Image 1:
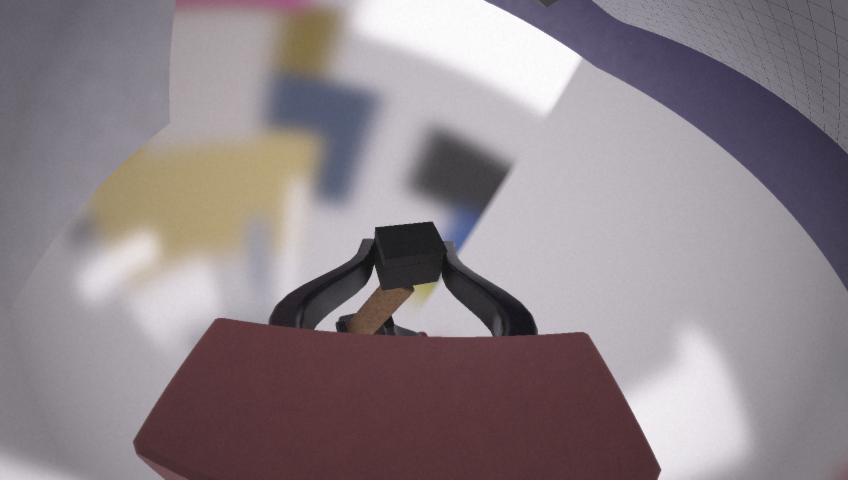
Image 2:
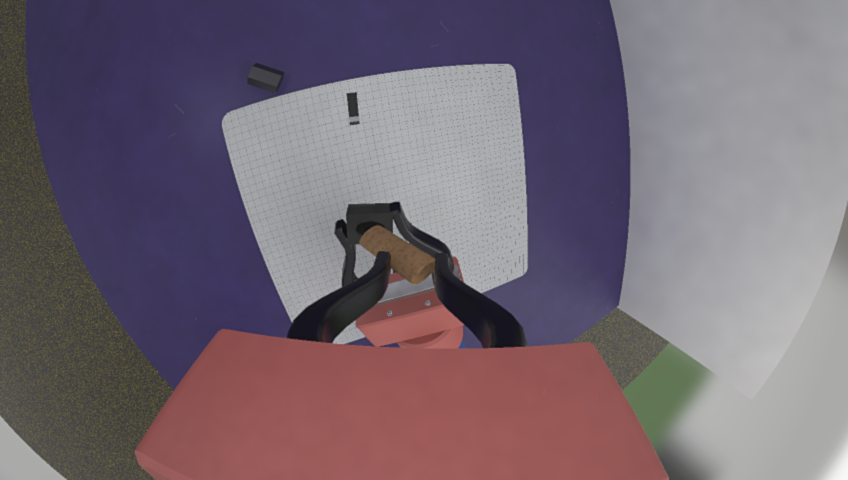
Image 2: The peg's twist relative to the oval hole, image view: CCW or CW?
CCW
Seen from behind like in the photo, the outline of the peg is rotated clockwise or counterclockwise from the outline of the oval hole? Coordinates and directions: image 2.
counterclockwise
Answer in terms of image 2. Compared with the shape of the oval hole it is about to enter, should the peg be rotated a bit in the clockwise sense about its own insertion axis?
Yes
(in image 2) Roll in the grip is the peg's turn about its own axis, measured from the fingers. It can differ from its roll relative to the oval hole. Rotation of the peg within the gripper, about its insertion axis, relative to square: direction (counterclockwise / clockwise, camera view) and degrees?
counterclockwise, 27°
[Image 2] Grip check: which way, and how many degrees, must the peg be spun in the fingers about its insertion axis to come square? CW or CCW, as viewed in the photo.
CW 27°
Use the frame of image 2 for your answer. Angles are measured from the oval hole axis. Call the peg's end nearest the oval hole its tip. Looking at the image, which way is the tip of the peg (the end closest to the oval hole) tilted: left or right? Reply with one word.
left
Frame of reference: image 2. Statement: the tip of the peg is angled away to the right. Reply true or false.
false
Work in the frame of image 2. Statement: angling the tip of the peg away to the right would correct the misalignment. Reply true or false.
true
